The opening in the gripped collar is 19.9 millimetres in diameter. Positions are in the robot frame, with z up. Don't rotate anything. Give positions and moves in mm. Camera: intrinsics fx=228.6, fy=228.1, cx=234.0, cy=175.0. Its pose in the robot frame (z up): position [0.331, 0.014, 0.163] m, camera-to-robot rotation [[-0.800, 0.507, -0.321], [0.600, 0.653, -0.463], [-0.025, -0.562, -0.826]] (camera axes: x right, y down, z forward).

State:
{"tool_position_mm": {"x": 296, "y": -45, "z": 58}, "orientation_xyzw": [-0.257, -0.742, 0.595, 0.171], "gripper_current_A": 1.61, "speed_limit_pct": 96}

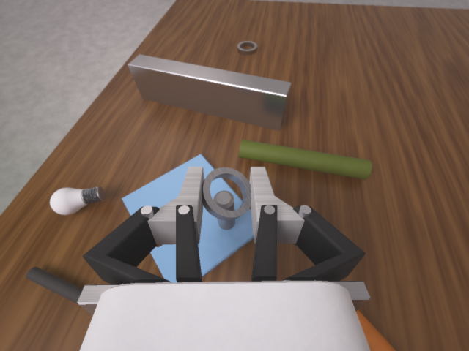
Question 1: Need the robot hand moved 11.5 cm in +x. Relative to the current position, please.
{"x": 115, "y": 0, "z": 0}
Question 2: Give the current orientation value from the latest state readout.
[-0.257, -0.742, 0.595, 0.171]
